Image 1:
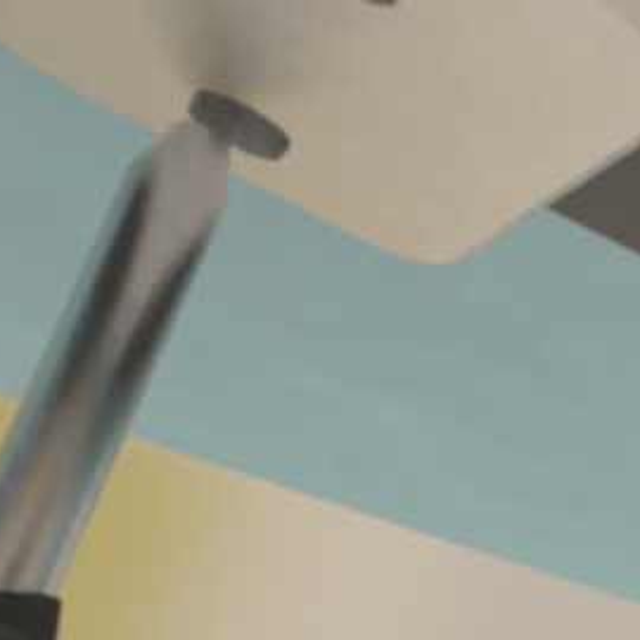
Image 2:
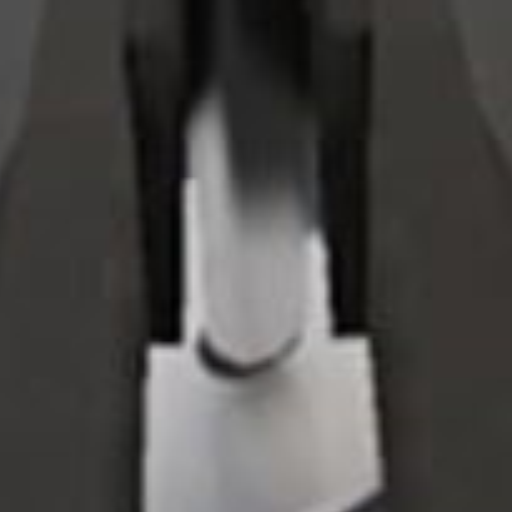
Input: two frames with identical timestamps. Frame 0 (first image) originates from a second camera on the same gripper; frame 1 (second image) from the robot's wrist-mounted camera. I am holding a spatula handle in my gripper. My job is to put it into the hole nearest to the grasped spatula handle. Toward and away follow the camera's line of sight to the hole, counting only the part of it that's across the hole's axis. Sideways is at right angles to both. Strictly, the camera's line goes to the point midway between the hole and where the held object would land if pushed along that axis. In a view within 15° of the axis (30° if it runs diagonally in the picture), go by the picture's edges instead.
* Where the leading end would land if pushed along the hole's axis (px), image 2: (258, 355)
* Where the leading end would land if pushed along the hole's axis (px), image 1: (211, 110)
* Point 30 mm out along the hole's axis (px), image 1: (77, 494)
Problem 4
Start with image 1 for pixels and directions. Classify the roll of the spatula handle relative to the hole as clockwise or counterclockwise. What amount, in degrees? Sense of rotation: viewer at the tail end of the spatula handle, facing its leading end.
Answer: 12° clockwise
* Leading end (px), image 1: (199, 136)
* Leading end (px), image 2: (257, 344)
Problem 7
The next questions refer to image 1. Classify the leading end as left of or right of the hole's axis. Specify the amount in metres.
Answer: 0.0019 m left
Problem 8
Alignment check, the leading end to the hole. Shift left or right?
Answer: Right
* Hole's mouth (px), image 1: (239, 126)
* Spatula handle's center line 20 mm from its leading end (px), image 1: (90, 382)
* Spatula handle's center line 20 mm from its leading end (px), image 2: (253, 222)
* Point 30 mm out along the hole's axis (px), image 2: (238, 147)
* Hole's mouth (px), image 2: (248, 338)
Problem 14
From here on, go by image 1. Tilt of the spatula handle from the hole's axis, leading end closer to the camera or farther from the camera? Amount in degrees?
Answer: 0°
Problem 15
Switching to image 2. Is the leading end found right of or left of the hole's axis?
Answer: Right
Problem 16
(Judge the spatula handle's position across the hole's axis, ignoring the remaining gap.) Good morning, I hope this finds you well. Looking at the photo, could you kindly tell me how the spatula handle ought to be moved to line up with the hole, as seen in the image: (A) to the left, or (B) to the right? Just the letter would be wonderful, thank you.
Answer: A
